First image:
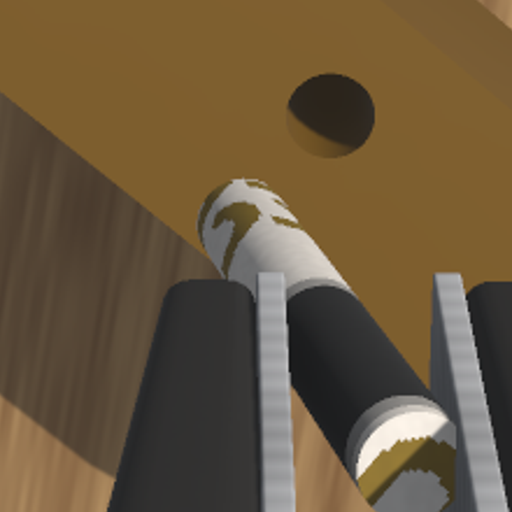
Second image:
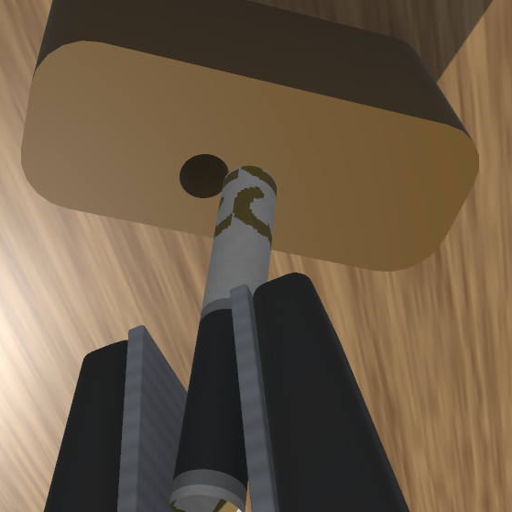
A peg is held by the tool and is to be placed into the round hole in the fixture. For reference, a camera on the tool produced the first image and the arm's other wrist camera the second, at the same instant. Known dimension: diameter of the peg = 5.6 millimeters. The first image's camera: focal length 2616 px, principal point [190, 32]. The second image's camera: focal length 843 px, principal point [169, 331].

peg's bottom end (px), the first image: [241, 222]
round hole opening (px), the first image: [330, 116]
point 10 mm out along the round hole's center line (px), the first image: [336, 167]
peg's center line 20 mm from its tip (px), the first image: [320, 334]
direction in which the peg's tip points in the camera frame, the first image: [-0.20, -0.23, 0.95]
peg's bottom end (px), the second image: [249, 188]
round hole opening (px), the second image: [204, 176]
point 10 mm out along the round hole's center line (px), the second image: [208, 222]
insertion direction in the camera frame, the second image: [-0.02, -0.64, 0.77]
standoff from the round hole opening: 12 mm
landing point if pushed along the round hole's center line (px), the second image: [240, 135]
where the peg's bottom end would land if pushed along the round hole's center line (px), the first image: [240, 158]
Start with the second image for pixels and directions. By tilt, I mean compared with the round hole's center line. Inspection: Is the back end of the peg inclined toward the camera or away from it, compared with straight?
The back end is inclined 6.4° away from the camera.
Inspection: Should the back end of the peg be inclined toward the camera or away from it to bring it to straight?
The back end should be inclined 6.4° toward the camera.
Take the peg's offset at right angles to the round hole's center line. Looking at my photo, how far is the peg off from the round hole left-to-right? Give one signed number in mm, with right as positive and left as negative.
+5 mm
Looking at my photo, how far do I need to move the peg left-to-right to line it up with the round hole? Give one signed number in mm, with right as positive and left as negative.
-5 mm
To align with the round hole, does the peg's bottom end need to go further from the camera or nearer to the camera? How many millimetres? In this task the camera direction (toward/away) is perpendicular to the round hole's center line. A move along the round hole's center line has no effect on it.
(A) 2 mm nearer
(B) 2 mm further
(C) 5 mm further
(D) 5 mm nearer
C
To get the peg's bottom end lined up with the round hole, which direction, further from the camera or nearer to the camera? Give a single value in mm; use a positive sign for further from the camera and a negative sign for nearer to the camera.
+5
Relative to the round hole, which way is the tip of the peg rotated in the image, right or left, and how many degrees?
Right, 10.7 degrees
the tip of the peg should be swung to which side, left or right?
left
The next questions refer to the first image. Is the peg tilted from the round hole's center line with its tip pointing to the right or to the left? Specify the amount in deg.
left, 12.2°
